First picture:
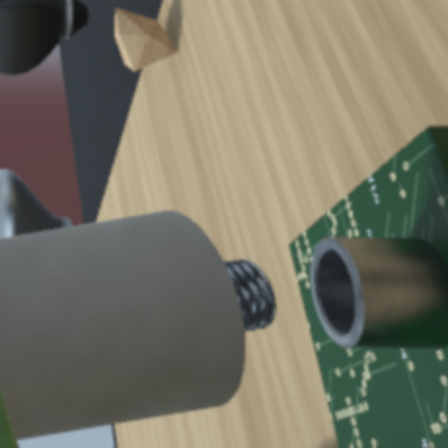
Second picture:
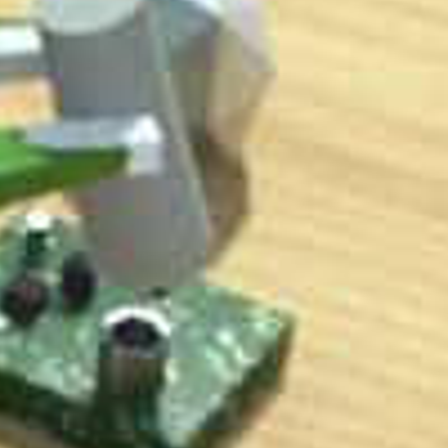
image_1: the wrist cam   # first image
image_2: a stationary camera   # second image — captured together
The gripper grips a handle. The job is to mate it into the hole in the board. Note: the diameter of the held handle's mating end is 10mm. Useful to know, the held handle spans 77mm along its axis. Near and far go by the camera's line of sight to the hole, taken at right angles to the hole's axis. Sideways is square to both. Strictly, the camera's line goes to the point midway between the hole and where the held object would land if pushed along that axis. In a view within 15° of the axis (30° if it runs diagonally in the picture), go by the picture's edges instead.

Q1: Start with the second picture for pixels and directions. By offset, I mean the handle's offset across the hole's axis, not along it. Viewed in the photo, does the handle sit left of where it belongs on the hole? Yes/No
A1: No
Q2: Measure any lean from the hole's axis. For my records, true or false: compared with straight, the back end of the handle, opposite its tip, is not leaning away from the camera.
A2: True
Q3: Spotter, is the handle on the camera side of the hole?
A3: No
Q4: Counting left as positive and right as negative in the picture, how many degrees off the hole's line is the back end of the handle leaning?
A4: 16°
